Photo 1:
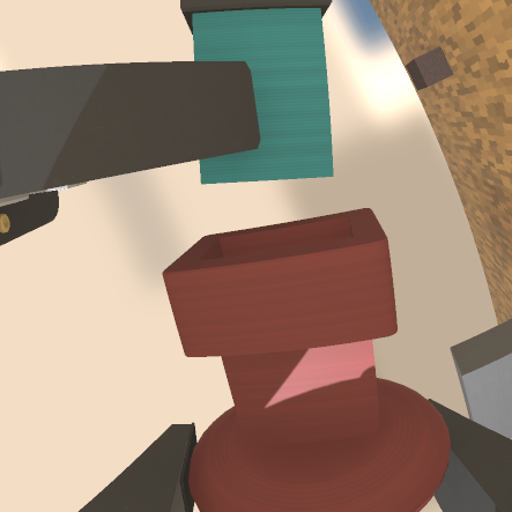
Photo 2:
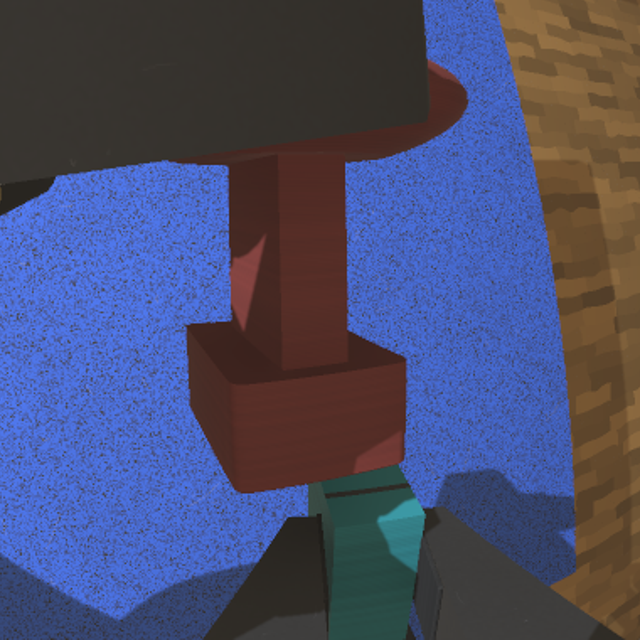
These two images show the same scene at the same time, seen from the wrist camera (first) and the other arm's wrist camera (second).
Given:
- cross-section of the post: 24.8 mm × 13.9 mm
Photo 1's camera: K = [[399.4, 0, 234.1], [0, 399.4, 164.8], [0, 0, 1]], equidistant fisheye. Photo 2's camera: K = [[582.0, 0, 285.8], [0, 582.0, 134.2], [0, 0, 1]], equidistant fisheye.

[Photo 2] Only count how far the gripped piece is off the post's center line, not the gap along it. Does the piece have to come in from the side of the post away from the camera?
No
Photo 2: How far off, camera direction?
1.5 mm too close to the camera.
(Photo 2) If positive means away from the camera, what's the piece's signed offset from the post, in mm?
-1.5 mm
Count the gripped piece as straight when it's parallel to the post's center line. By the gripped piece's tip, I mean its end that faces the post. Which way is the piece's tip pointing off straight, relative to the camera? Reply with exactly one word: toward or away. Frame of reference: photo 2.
toward
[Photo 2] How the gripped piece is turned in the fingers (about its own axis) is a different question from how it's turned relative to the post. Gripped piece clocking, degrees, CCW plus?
+12°
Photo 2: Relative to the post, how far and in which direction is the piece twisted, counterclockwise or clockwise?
It's twisted 12° counterclockwise.
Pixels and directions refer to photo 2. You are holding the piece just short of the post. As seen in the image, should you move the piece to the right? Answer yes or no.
Yes
